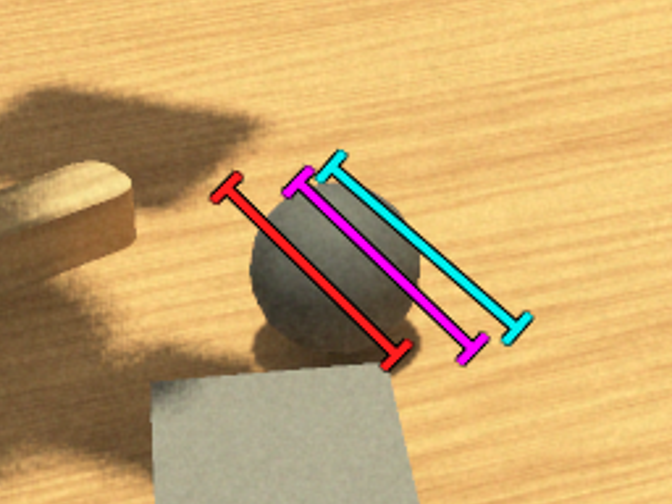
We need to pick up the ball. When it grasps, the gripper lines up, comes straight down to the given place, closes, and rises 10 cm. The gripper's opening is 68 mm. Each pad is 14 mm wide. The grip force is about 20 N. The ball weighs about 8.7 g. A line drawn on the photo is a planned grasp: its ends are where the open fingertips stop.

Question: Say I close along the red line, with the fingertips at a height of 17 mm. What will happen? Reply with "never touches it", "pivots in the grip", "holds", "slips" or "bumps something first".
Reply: holds
